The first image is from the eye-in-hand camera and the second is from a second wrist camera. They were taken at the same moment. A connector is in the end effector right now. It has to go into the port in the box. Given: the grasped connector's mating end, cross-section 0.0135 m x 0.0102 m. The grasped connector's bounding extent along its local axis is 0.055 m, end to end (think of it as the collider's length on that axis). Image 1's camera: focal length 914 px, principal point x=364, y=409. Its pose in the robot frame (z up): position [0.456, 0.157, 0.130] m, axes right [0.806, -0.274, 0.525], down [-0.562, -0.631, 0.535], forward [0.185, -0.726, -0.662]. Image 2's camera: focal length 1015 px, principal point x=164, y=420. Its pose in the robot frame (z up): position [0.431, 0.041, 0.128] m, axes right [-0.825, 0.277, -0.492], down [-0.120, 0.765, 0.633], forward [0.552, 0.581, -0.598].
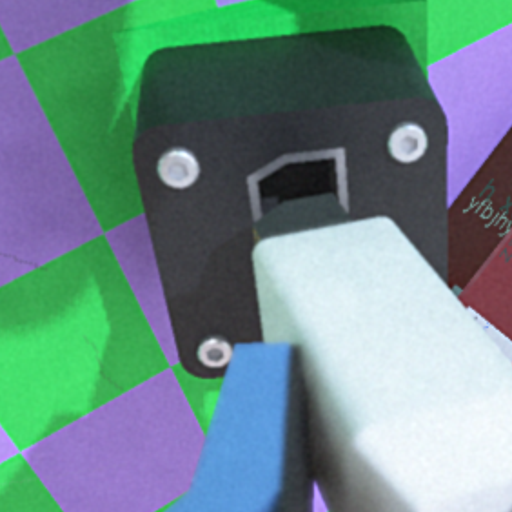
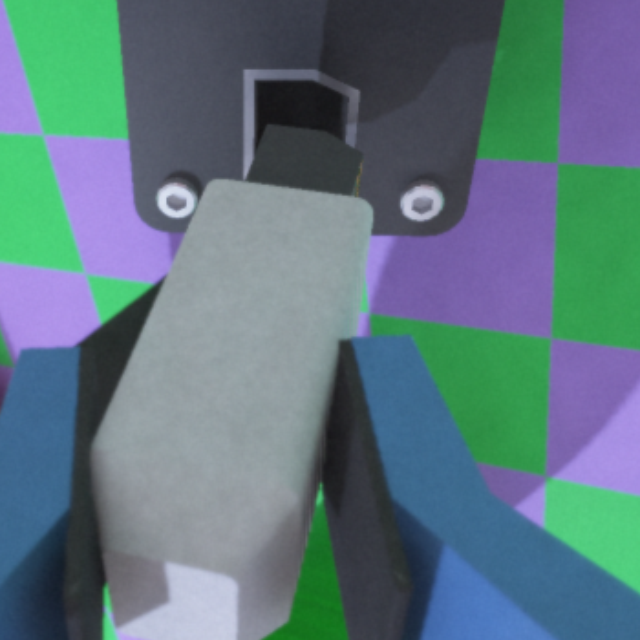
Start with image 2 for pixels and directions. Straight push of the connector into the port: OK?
Not yet. Tilt the connector's tail end 11° right and 3° closer to the camera, pivoting on its tip. Shift the connector 1.4 mm left. Then push it straight in.
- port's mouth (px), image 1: x=300, y=210
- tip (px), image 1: x=296, y=250
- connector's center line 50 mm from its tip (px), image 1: x=453, y=508
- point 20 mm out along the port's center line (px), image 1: x=315, y=291
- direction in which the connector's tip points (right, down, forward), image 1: [-0.32, -0.56, 0.76]
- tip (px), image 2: x=311, y=183
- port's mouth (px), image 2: x=299, y=135
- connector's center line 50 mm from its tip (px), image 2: x=188, y=557
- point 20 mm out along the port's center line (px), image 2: x=298, y=236
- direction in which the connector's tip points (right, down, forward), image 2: [0.28, -0.73, 0.63]
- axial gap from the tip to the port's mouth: 10.1 mm
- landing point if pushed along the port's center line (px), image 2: x=311, y=135
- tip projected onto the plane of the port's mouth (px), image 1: x=290, y=211
